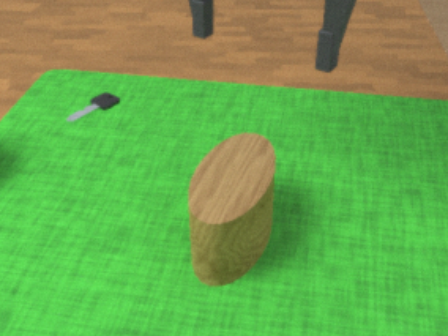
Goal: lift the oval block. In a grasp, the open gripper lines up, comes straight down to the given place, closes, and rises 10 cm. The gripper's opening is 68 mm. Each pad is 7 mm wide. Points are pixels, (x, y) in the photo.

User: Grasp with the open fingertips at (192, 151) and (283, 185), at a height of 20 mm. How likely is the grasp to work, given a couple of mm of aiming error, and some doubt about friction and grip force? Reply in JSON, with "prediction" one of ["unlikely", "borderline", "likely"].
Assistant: {"prediction": "unlikely"}
